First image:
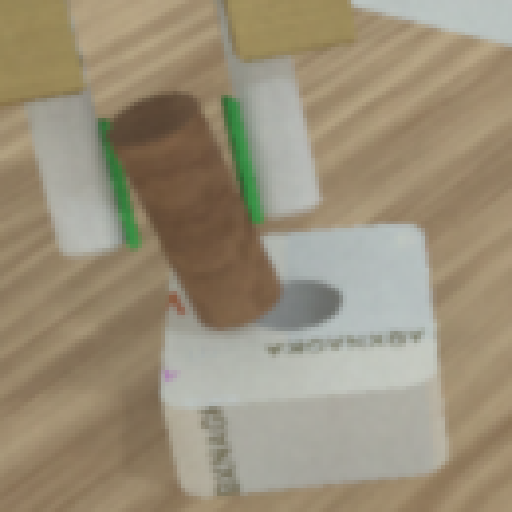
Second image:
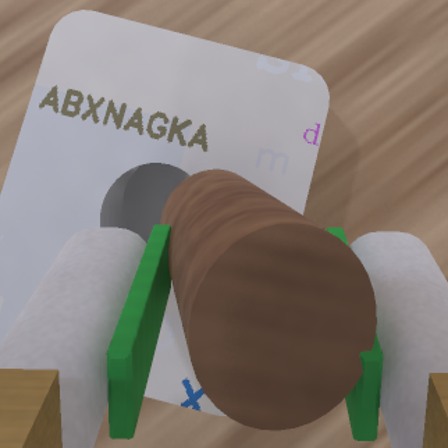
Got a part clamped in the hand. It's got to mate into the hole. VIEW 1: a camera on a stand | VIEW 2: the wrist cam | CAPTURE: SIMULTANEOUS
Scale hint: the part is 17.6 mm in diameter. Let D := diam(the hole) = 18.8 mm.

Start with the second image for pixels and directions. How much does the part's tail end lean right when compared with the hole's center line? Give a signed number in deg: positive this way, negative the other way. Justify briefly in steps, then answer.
Leading end at (213, 222)
30 mm back along its center line: (255, 280)
If it were straight, that would be at (194, 279)
The difference has a component of 60.1 px right
At about 9.01 px/mm, that's 60.1 / 9.01 = 6.7 mm
Its tail end leans asin(6.7 / 30) = 13° that way, so its leading end points left
So: 13
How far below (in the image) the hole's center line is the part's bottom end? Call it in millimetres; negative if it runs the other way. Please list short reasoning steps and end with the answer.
Leading end at (213, 222), hole at (154, 218)
Gap along the axis ≈ 3.5 mm
Pushed straight in, it lands at (215, 218)
Its miss has a component of 0.9 px down in the image
Scale that way ≈ 5.97 px/mm
Offset = 0.9 / 5.97 = 0.2 mm
So: 0.2
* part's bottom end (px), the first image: (239, 301)
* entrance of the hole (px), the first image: (294, 304)
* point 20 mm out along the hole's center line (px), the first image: (280, 216)
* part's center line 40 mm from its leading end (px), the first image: (157, 129)
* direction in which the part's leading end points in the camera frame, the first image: [0.22, 0.72, 0.66]
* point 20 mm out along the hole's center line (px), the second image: (127, 247)
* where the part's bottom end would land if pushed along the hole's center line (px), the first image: (242, 316)
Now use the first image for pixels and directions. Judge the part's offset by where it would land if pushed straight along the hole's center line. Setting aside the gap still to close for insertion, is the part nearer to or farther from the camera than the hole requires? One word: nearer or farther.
nearer
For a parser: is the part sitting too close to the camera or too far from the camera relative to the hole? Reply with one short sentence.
It is too close to the camera.
